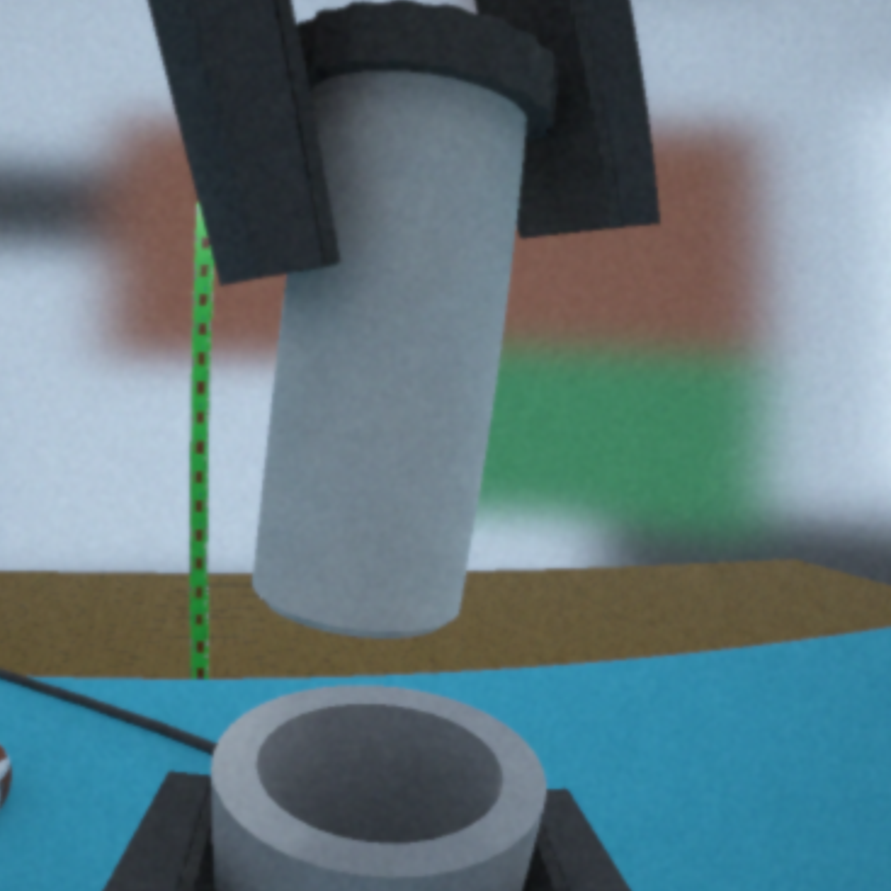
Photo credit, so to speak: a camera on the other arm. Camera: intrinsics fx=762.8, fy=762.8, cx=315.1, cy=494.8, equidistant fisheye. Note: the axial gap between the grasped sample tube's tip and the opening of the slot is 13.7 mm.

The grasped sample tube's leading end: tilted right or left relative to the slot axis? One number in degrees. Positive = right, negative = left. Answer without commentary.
-4
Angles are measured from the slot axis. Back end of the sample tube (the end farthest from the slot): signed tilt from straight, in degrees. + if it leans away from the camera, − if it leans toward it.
3°
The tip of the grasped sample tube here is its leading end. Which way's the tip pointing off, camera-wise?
Toward the camera.
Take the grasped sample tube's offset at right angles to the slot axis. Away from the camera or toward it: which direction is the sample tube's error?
Away from the camera.
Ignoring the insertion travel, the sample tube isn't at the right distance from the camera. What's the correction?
Bring it closer to the camera.
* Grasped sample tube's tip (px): (354, 601)
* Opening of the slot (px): (380, 764)
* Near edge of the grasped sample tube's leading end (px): (349, 635)
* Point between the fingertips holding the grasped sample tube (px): (446, 248)
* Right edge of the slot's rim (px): (502, 772)
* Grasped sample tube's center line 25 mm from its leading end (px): (391, 327)
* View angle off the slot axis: 56°
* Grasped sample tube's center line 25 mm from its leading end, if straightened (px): (373, 325)
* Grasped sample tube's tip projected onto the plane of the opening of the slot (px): (345, 728)
